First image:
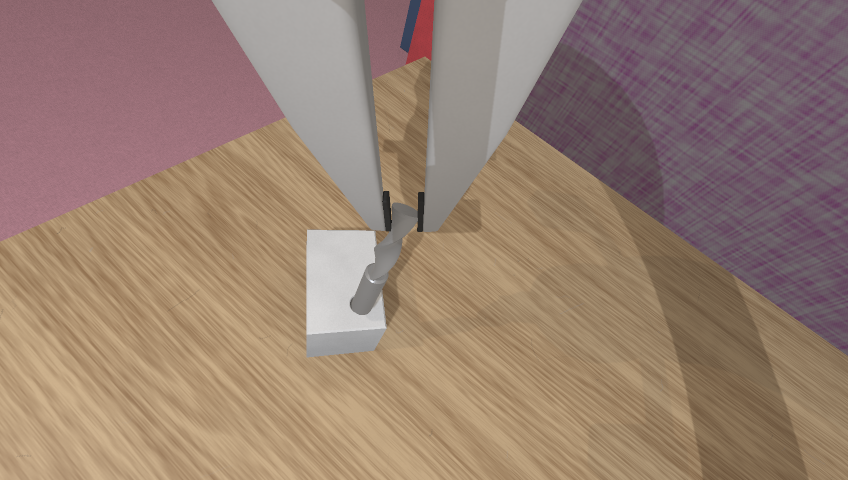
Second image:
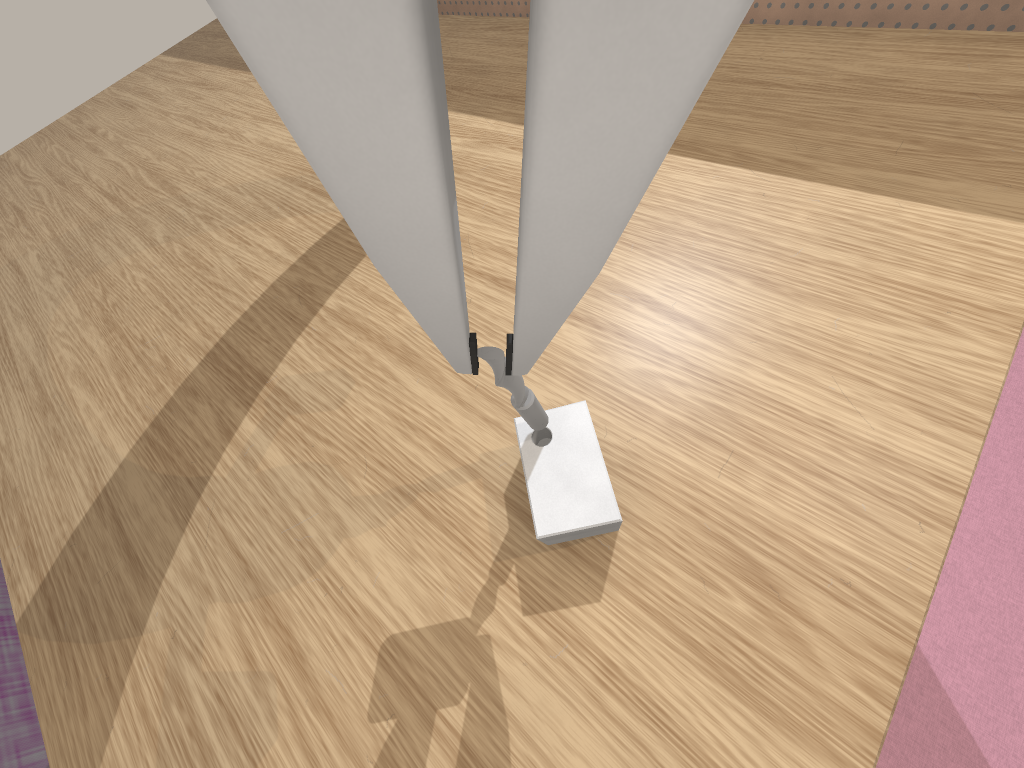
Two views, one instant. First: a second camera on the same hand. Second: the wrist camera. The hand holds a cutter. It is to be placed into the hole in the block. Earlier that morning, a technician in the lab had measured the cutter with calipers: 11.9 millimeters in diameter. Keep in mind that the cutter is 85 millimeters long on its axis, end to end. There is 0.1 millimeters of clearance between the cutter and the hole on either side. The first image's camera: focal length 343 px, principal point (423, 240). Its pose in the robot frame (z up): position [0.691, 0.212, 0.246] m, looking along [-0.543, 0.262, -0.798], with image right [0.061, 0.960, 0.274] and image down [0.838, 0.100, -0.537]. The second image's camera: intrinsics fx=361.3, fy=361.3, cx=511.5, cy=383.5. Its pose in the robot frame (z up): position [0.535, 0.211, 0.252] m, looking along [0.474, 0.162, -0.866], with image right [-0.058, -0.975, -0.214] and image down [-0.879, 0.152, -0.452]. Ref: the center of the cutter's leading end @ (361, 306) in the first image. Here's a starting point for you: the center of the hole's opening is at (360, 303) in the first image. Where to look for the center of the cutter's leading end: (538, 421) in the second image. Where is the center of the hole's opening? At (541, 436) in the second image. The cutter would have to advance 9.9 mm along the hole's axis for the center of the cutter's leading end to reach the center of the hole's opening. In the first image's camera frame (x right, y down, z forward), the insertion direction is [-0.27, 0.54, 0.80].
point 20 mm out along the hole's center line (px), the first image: (364, 289)
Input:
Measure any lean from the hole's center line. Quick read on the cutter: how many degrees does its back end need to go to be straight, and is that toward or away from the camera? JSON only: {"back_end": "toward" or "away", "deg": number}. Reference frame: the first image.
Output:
{"back_end": "toward", "deg": 4.6}
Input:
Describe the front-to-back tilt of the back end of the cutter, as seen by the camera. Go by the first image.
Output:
Leaning away from the camera
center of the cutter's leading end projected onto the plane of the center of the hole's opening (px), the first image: (359, 312)
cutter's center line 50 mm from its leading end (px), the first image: (383, 259)
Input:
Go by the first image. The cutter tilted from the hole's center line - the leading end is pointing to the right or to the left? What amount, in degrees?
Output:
left, 3.0°
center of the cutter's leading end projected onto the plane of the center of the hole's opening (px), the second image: (541, 427)
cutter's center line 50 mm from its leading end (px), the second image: (515, 388)
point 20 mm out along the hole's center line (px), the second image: (536, 424)
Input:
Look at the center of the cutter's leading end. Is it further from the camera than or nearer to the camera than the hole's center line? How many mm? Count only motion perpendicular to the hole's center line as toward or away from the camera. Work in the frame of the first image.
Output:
nearer, 6 mm
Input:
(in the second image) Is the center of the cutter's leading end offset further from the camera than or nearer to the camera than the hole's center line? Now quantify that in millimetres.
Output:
further, 6 mm
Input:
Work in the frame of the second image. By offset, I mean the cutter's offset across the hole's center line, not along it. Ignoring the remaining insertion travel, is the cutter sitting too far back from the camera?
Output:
Yes.
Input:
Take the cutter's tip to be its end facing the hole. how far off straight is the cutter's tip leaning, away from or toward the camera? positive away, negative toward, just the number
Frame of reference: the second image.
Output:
+2.4°
